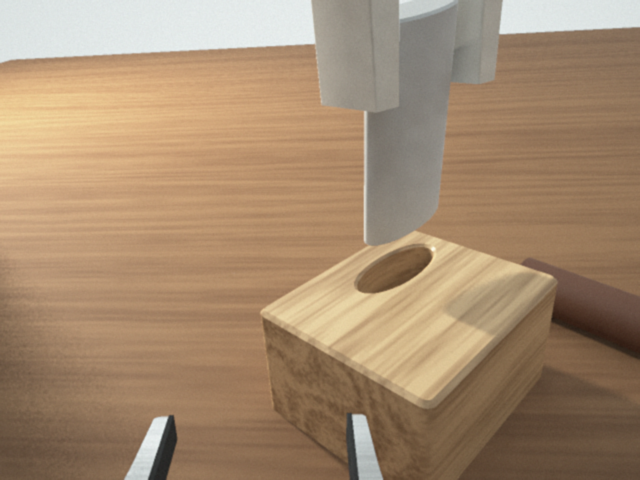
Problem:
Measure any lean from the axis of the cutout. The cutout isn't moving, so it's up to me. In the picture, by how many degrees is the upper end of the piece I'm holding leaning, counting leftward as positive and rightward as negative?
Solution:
-2°
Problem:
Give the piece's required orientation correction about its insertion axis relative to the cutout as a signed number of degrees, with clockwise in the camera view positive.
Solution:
-3°
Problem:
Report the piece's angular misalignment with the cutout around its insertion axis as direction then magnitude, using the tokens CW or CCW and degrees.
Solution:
CW 3
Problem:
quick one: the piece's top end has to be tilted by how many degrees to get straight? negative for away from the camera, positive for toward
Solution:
-8°
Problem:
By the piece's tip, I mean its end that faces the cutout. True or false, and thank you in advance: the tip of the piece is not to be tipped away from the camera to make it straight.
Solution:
True
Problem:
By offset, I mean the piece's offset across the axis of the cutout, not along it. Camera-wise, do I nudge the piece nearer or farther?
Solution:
nearer
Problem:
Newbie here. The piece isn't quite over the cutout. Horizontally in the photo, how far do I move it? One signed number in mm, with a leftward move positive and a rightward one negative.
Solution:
+1.6 mm
